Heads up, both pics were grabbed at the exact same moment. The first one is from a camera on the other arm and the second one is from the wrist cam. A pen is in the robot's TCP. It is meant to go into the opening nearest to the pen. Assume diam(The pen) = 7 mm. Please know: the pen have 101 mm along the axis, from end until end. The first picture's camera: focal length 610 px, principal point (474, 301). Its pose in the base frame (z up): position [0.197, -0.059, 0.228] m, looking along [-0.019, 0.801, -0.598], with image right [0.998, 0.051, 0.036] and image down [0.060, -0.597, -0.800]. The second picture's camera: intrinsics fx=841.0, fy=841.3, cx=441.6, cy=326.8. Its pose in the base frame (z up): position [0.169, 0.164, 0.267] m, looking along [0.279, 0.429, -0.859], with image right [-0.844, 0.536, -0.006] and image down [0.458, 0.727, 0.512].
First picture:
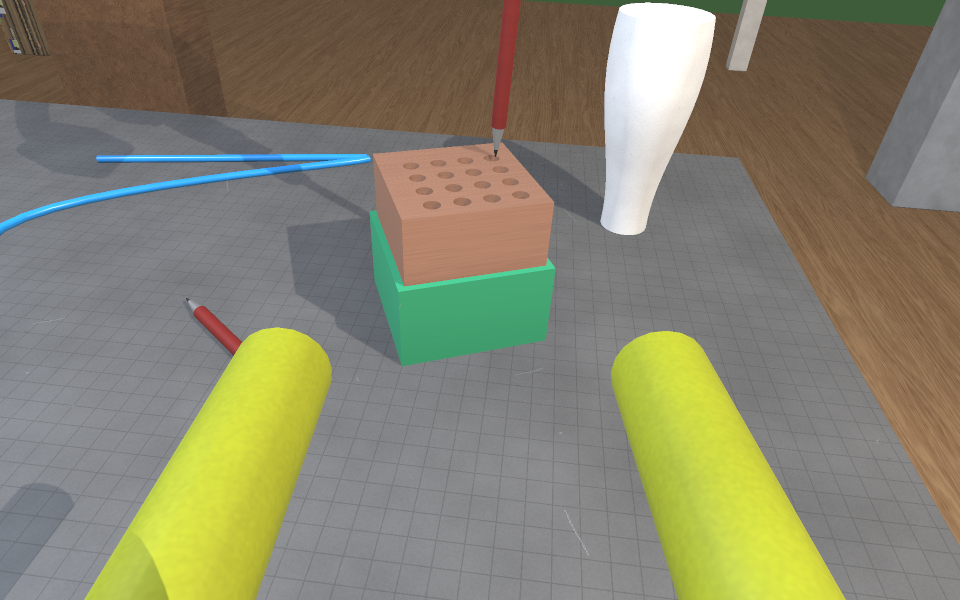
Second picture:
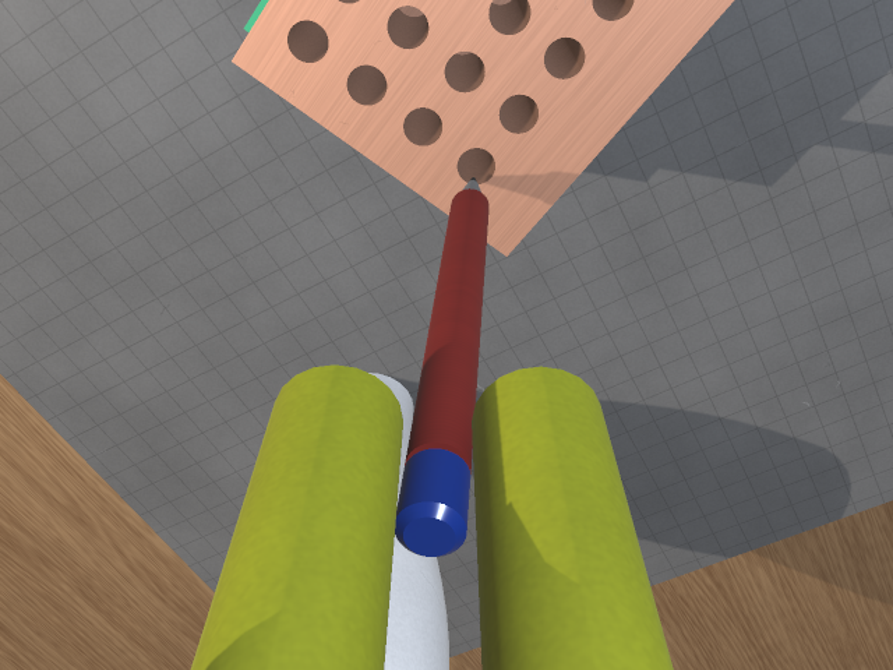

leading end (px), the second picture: (473, 178)
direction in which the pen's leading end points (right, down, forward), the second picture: [0.07, -0.49, 0.87]
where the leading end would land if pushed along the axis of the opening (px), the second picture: (473, 178)
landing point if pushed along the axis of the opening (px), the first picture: (495, 156)

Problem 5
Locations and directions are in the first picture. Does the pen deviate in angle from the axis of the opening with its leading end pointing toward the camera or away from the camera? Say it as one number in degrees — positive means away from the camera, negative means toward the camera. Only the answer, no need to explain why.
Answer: 3.3

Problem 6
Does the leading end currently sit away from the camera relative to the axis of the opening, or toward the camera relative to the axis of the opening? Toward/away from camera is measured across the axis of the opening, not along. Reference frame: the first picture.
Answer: away

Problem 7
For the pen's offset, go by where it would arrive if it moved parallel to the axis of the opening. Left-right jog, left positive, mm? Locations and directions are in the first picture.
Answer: 1.7 mm

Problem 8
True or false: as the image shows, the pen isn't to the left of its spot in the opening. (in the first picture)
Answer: True
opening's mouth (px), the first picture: (491, 158)
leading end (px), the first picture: (495, 156)
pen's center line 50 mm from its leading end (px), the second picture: (459, 293)

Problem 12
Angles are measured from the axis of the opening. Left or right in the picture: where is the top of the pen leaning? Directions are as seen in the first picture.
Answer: Right
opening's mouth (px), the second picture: (476, 166)
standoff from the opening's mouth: 0.2 mm
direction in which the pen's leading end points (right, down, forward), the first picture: [-0.08, 0.76, 0.64]
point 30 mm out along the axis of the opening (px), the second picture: (481, 229)
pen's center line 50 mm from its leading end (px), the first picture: (506, 49)
